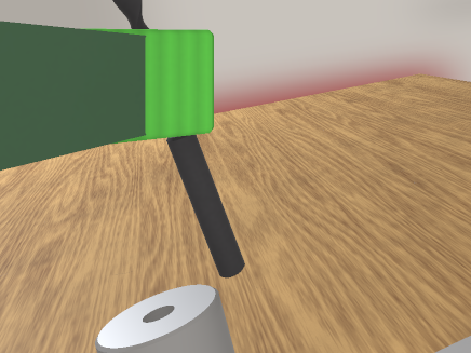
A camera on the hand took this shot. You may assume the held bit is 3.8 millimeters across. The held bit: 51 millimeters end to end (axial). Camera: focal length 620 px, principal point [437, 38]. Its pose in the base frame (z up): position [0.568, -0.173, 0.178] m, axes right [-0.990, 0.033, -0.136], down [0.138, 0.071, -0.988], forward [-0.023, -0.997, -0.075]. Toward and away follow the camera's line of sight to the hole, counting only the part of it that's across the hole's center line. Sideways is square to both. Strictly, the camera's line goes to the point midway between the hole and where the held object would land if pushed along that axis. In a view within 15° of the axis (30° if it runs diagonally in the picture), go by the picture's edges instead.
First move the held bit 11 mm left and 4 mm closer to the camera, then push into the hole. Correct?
Not yet. Swing the held bit's back end 6° right and 8° farther from the camera, pivoting on its leading end. Then make that move, and slide it straight in.
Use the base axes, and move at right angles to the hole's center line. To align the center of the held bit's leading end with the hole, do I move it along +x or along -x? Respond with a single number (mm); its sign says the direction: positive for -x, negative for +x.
-8
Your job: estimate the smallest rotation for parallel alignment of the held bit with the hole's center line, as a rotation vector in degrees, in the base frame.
[9, -2, -1]
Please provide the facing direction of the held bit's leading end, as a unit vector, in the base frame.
[-0.12, -0.17, -0.98]
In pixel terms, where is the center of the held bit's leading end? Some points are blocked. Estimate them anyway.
[233, 271]
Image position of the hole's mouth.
[158, 313]
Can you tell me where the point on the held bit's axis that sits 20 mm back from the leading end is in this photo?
[186, 151]
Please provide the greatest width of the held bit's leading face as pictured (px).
28
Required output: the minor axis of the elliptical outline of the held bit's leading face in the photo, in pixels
12
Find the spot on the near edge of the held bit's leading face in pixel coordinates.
[235, 276]
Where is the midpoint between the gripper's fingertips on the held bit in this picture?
[188, 78]
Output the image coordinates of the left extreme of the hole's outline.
[142, 320]
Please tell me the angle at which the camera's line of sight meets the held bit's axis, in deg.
62
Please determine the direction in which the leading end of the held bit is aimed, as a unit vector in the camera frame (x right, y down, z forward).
[0.25, 0.94, 0.25]
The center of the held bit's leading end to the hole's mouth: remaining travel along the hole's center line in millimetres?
0 mm
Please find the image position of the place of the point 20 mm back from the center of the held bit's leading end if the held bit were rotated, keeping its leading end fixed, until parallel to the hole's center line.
[198, 142]
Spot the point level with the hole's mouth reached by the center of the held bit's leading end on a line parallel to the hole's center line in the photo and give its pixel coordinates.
[233, 273]
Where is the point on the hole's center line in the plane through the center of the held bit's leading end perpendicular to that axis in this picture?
[157, 311]
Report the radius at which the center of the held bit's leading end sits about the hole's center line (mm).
11
